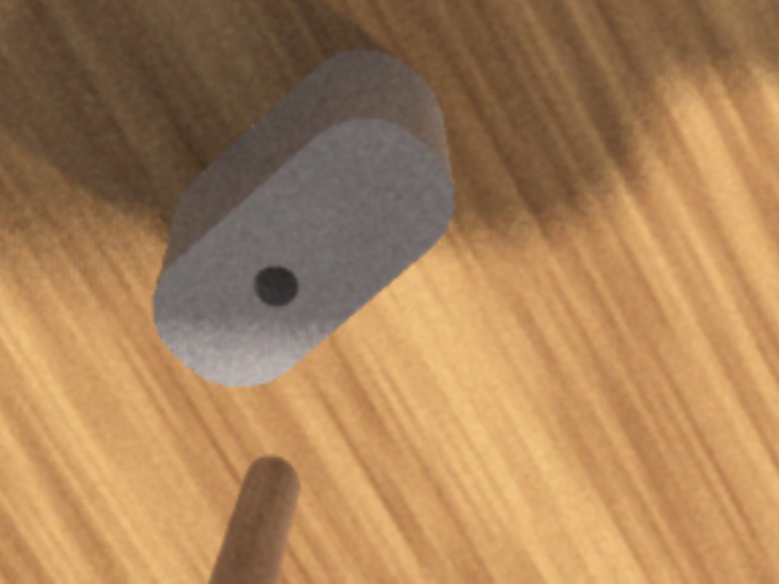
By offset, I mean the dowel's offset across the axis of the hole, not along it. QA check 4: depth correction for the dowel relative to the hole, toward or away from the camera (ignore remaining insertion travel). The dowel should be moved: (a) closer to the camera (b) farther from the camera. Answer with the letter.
b
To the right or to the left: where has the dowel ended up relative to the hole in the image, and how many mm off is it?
To the right, 1.2 mm
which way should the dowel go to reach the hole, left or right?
left
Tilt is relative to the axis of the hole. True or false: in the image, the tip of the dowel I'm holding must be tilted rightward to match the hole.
False
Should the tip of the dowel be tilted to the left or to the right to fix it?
The tip should be tilted to the left.
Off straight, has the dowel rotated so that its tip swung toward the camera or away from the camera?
Away from the camera
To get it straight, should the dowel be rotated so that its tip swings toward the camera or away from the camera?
Toward the camera
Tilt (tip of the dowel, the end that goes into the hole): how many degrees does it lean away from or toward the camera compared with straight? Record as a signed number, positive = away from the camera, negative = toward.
15°
